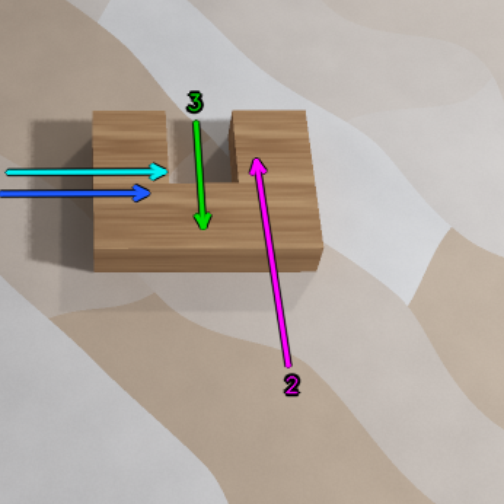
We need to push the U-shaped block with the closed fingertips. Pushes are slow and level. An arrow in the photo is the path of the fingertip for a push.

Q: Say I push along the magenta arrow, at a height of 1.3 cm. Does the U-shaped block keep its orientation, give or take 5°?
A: No
